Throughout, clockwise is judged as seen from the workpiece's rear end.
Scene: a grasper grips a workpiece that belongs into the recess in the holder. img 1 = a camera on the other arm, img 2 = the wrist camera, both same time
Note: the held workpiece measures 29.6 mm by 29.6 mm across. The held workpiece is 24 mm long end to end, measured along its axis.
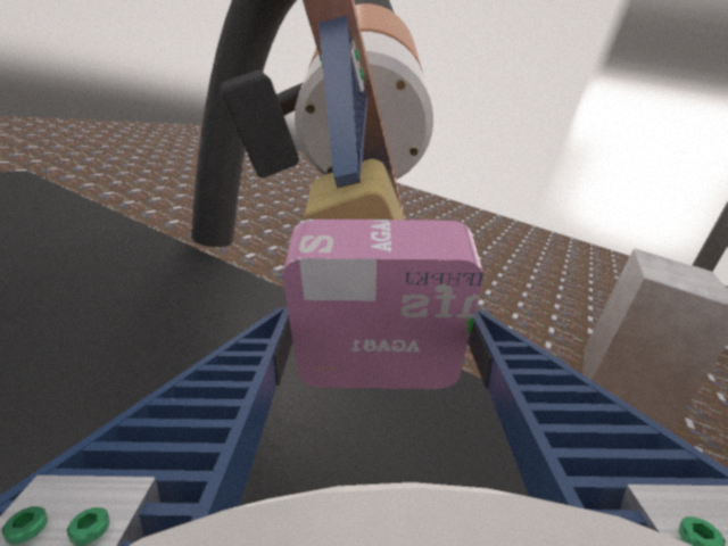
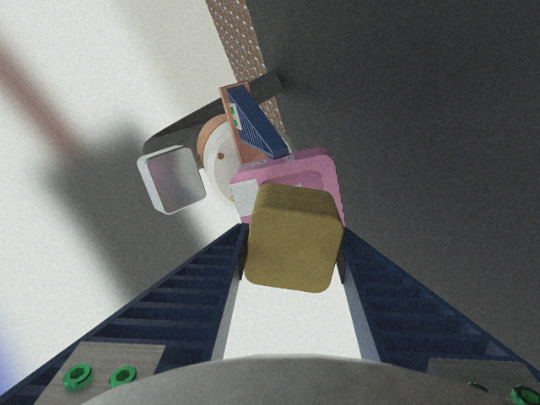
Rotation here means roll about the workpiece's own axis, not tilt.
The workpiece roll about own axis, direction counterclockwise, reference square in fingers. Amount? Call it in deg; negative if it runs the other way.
-7.4
